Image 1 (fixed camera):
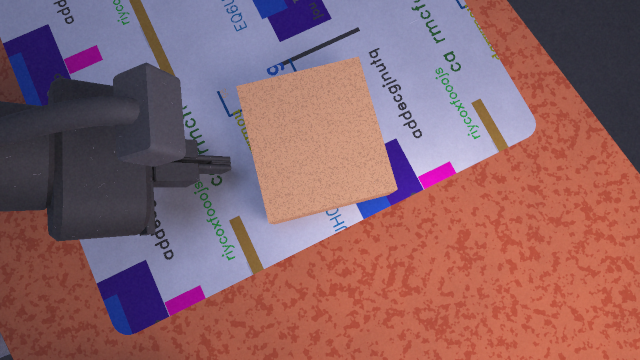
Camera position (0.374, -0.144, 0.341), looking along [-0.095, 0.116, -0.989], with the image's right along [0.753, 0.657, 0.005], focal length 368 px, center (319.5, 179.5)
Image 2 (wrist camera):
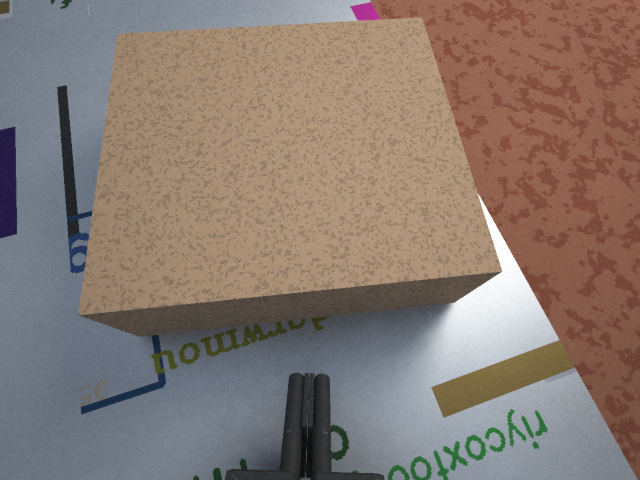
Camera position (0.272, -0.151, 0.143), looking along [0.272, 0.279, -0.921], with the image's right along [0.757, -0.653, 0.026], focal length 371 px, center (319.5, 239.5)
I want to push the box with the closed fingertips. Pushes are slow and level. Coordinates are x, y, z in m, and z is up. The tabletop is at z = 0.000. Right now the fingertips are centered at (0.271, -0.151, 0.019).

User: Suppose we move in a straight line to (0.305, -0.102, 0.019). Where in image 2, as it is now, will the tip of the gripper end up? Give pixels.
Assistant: (292, 223)

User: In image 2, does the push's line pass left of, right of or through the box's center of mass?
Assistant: Through it

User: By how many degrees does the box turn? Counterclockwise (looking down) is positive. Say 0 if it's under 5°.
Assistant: 0
